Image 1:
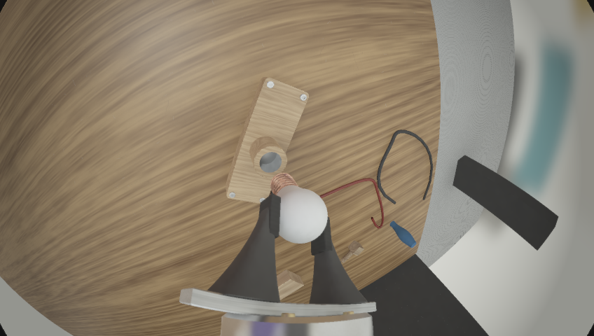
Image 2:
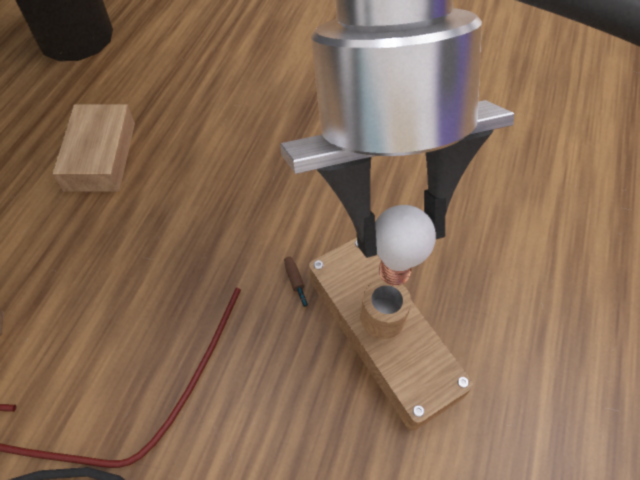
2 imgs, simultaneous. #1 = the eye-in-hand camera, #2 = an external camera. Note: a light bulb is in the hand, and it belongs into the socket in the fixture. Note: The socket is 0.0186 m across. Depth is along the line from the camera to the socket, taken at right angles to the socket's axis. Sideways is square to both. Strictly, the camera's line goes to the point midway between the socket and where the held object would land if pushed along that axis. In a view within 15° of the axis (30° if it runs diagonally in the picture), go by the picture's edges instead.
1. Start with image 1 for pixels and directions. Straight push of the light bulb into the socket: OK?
Yes. It's lined up and straight, so guide it straight in.
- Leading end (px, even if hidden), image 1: (281, 183)
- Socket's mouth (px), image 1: (270, 162)
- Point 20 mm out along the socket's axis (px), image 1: (276, 174)
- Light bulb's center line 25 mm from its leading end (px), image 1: (293, 204)
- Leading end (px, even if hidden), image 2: (394, 272)
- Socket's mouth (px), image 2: (387, 299)
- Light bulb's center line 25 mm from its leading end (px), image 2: (400, 248)
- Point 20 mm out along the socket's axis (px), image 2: (391, 283)
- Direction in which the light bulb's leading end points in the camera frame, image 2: [-0.01, 0.53, 0.85]
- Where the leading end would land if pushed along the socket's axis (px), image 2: (387, 299)
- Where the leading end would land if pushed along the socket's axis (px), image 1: (270, 162)
